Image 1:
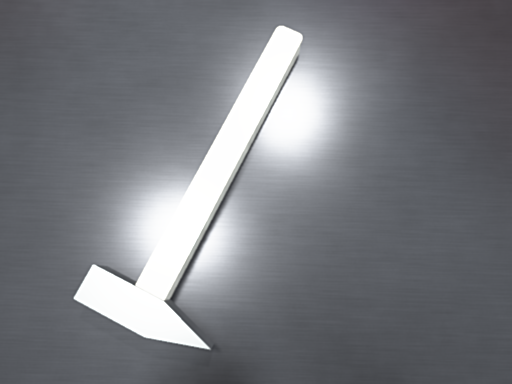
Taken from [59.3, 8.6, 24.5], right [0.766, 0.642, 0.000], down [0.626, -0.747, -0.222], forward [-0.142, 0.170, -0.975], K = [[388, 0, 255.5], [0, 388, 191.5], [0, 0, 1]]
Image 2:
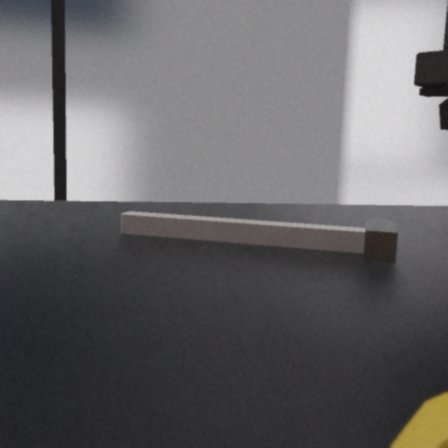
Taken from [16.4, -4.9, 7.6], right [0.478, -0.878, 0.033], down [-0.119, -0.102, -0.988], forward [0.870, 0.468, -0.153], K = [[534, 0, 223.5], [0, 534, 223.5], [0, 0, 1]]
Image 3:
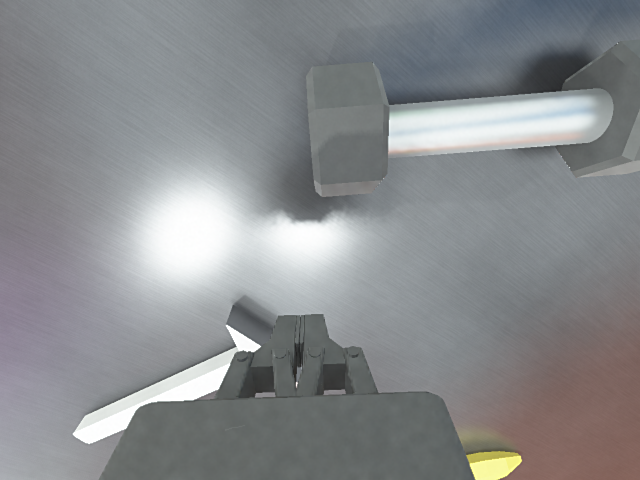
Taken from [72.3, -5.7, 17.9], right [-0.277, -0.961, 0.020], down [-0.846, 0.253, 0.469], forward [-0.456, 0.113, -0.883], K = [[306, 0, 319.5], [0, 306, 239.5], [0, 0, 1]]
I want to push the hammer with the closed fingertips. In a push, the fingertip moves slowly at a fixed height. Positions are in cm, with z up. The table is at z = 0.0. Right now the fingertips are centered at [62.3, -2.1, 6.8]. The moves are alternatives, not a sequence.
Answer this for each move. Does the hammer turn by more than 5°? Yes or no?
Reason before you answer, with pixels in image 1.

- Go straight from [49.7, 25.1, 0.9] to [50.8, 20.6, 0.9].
Center of mass: [151, 284]
Path: [301, 4] to [272, 58]
Looking along the push, its line passes 0.1 cm right of the center of mass.
That leaves almost no lever to turn it.
Answer: No

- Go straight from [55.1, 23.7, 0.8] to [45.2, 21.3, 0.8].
Center of mass: [151, 284]
Path: [350, 65] to [217, 6]
Looking along the push, its line passes 18.5 cm right of the center of mass.
Pushing on the right turns it counterclockwise.
Answer: Yes

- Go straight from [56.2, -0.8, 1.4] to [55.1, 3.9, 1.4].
Center of mass: [151, 284]
Path: [102, 377] to [146, 297]
Looking along the push, its line passes 0.2 cm right of the center of mass.
That leaves almost no lever to turn it.
Answer: No
